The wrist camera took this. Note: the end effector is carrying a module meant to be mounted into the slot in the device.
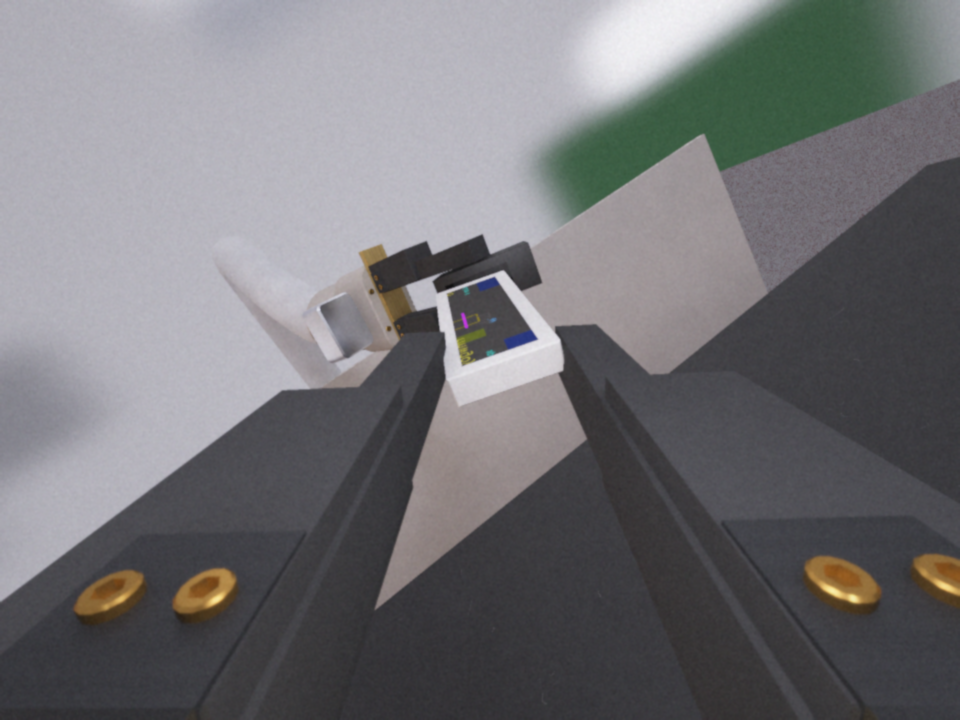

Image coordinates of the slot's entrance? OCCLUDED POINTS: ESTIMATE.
[479, 284]
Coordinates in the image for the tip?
[472, 291]
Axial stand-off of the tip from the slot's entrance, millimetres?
Can't tell exactly from nearly end-on: probably 18 to 44 mm. A side view would settle it.
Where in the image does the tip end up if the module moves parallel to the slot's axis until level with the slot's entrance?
[475, 284]
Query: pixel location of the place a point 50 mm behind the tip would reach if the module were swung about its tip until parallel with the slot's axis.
[466, 310]
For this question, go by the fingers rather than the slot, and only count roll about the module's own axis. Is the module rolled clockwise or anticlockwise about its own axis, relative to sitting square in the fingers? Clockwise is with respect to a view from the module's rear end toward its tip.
anticlockwise
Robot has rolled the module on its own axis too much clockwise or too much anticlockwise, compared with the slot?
clockwise
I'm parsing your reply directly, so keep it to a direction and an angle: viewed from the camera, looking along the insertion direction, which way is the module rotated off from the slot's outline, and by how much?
clockwise 3°
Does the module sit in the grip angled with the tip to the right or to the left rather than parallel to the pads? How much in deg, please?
left, 9 degrees
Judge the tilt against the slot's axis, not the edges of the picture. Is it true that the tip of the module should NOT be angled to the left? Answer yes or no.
yes
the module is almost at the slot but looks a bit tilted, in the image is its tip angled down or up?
its tip is angled up.
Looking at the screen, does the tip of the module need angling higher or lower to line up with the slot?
Lower
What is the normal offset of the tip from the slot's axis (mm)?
2.2 mm
